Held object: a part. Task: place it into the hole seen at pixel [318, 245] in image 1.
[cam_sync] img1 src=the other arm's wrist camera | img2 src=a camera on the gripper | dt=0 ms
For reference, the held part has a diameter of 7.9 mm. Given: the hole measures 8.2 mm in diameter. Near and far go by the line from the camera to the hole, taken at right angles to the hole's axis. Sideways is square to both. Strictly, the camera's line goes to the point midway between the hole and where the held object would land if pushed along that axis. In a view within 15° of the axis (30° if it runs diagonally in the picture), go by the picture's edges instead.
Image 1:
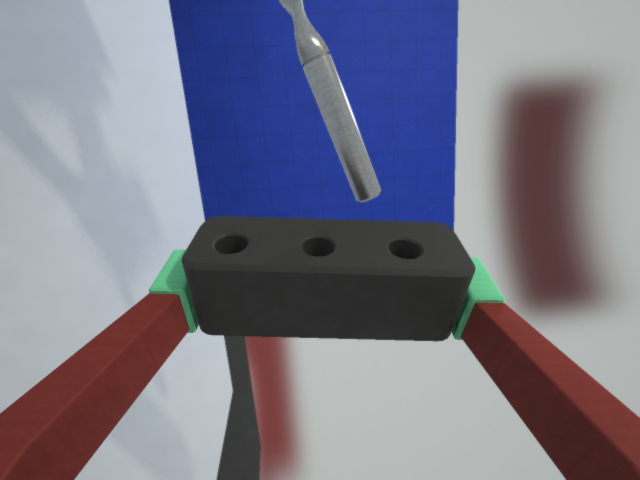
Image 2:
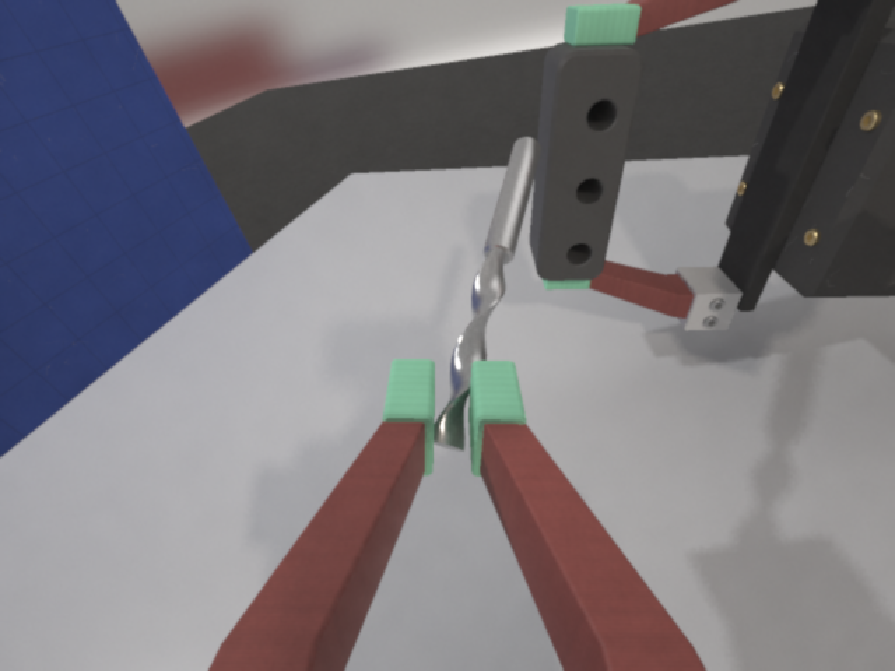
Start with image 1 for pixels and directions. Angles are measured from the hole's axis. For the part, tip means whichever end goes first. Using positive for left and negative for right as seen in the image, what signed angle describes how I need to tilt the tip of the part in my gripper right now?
27°
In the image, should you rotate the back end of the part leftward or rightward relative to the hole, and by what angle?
Rightward, 27°
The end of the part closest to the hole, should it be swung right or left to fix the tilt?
It should be swung left.
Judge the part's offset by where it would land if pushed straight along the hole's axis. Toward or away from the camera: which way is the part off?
Away from the camera
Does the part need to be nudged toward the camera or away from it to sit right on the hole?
Toward it
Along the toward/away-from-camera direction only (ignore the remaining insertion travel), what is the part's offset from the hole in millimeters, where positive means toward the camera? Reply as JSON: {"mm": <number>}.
{"mm": -21.9}
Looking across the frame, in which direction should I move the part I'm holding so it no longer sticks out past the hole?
To the left.
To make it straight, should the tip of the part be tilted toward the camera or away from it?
The tip should be tilted 14° away from the camera.
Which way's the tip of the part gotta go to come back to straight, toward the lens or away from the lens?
Away
